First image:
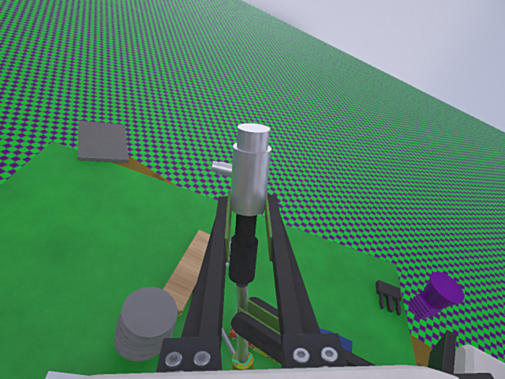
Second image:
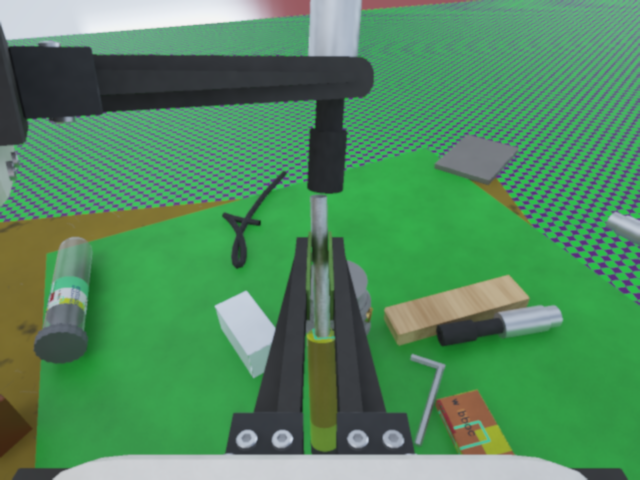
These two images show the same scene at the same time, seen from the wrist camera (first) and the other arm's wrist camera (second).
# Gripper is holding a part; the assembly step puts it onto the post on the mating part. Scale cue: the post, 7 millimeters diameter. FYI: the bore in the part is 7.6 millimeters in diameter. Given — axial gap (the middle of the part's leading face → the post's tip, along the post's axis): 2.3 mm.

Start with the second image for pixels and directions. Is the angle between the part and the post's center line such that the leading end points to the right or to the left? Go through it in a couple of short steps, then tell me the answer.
Leading end at [325, 189]
50 mm back along its center line: [332, 59]
If it were straight, that would be at [322, 59]
The difference has a component of 10.6 px to the right
At about 2.65 px/mm, that's 10.6 / 2.65 = 4.0 mm
Its rear end leans asin(4.0 / 50) = 5° that way, so its leading end points to the left
Final answer: Left
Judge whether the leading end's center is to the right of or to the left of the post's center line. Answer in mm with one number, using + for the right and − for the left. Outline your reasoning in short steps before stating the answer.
Leading end at [325, 189], post at [318, 196]
Gap along the axis ≈ 2.3 mm
Pushed straight on, it lands at [325, 195]
Its miss has a component of 6.7 px to the right
Scale that way ≈ 2.42 px/mm
Offset = 6.7 / 2.42 = 2.8 mm
Final answer: 2.8
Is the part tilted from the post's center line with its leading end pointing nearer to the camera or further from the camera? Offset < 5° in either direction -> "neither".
neither
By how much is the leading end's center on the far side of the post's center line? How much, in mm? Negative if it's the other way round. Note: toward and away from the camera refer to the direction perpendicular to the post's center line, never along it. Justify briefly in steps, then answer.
The second image: leading end at [325, 189], post at [318, 196]
The first image: leading end at [241, 276], post at [242, 283]
Let g be the gap along the axis, d the offset away from the second image's camera, and s the offset to the right in the second image
s ≈ 2.8 mm
In the second image it looks 2.7 mm out along the axis: 0.98 g + 0.21 d = 2.7
In the first image it looks -0.3 mm across the axis (right is positive): -0.85 d + 0.53 s = -0.3
Solving: g = 2.3 mm, d = 2.1 mm
Final answer: 2.1
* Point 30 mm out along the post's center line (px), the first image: [241, 239]
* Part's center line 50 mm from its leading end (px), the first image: [248, 197]
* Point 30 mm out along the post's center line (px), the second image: [316, 120]
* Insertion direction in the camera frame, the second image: [0.03, 0.95, 0.30]
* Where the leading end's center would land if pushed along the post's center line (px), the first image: [241, 279]
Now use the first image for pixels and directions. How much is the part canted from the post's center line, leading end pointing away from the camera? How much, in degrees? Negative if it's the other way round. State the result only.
-3
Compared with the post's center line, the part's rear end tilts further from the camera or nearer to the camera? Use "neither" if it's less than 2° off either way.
Further
